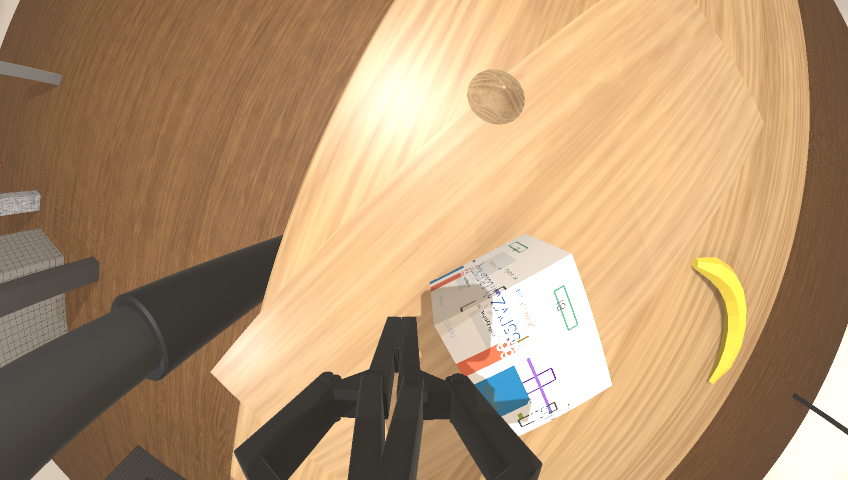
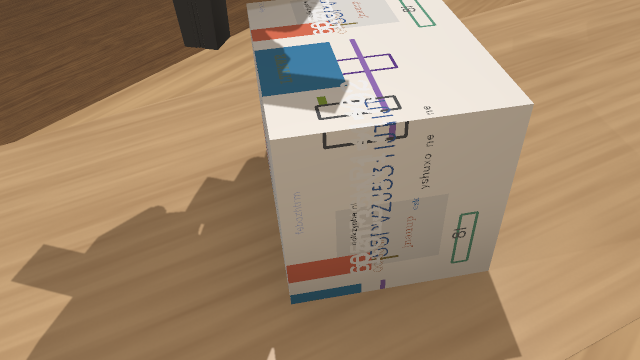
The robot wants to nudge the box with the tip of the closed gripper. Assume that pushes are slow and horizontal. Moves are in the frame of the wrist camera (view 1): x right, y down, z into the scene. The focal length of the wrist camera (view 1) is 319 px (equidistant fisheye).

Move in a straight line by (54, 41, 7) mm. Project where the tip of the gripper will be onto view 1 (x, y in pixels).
(499, 389)

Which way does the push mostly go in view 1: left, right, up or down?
right

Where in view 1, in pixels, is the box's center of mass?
(517, 333)

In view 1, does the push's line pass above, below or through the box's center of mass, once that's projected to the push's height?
Below it

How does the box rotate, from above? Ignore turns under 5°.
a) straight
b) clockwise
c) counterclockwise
c

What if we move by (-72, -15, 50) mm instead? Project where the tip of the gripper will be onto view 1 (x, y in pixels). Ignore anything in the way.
(303, 282)

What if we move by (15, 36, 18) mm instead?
(430, 377)

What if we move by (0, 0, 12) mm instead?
(403, 321)

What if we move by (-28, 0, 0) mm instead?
(348, 326)
